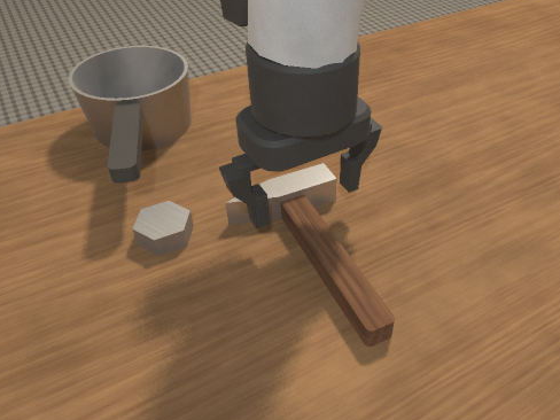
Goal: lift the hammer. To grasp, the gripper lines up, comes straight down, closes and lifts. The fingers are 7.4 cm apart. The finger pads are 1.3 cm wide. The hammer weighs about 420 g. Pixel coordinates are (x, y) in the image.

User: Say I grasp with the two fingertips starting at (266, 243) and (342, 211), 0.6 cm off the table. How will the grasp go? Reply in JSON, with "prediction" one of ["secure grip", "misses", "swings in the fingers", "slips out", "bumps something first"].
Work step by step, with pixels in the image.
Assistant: Way in: clear.
The fingers overlap it by 1.3 cm from their tips.
Width at the pads: 2.3 cm
Once gripped, the pads press on it head-on.
Weight: about 420 g
Center of mass: (293, 199), 3.0 cm horizontally from the middle of where it's gripped
The pads can hold that.
Answer: {"prediction": "secure grip"}
